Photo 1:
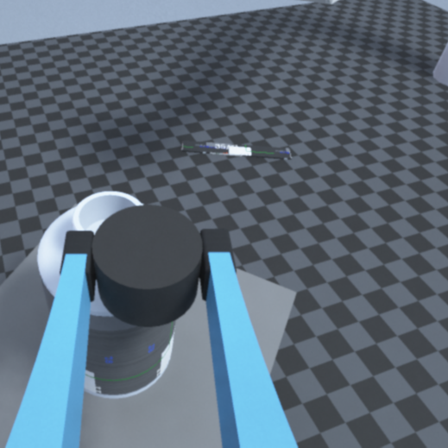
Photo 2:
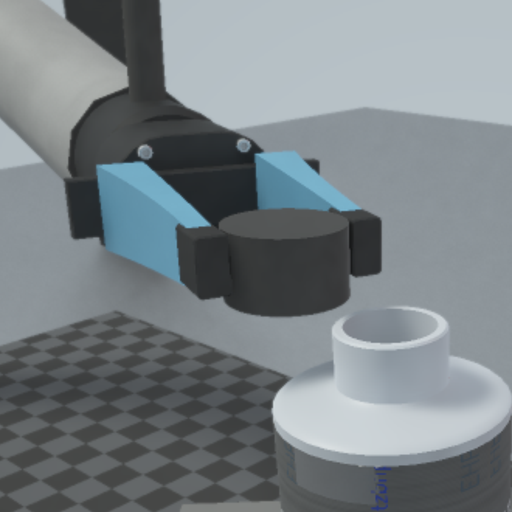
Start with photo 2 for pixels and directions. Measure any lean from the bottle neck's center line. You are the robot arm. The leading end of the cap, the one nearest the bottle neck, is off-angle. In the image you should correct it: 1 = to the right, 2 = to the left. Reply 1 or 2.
1
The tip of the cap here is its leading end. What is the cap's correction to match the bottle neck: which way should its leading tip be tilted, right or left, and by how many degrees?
Right, 2 degrees
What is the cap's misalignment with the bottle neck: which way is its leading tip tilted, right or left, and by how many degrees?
Left, 2 degrees
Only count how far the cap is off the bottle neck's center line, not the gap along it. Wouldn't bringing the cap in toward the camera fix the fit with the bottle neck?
Yes
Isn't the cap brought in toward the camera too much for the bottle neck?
No
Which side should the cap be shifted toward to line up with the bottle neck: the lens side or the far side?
the lens side
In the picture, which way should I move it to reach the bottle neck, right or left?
right
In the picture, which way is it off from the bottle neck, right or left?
left
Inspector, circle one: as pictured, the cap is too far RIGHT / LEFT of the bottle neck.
Left
